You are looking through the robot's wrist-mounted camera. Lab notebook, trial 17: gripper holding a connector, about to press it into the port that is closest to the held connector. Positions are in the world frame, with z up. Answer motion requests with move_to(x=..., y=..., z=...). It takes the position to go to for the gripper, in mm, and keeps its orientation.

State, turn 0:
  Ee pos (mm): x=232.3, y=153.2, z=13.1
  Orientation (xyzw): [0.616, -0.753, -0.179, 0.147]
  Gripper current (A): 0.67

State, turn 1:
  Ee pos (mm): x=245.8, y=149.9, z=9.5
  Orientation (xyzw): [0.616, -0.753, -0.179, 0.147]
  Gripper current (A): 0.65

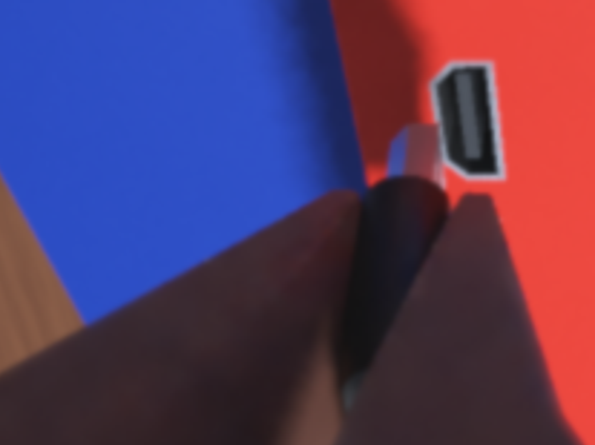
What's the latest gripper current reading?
0.65 A
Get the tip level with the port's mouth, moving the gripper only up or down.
move_to(x=245.8, y=149.9, z=4.7)
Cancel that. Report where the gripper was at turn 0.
x=232.3, y=153.2, z=13.1
